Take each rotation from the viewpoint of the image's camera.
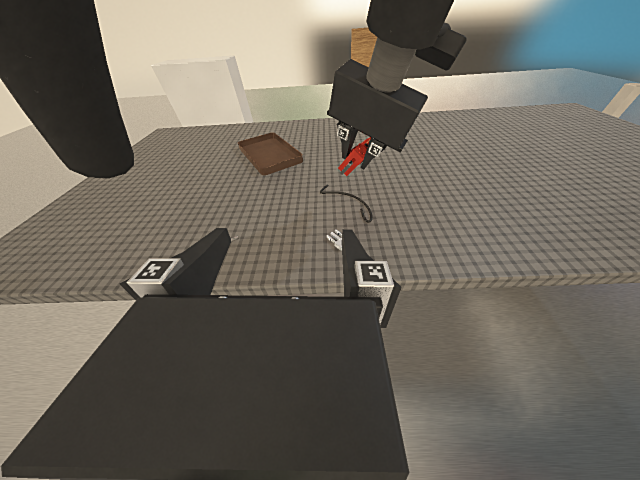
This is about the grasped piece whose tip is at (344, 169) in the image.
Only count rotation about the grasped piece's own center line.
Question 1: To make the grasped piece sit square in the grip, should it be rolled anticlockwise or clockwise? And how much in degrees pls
18.7 deg anticlockwise

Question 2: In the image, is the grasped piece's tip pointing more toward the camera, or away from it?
toward
